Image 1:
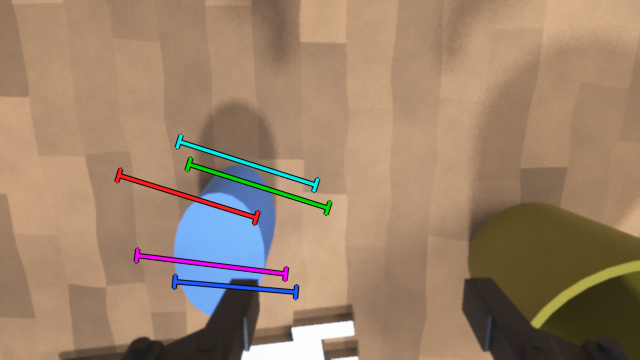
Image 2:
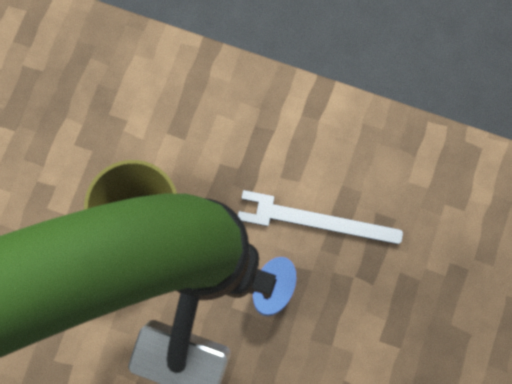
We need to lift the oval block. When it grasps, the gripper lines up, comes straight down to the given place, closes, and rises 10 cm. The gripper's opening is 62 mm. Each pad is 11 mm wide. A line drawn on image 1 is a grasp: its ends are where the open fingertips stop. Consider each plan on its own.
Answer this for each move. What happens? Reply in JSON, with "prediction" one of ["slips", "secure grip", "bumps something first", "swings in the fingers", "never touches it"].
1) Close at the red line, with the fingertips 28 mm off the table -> {"prediction": "bumps something first"}
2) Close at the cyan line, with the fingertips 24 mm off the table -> {"prediction": "never touches it"}
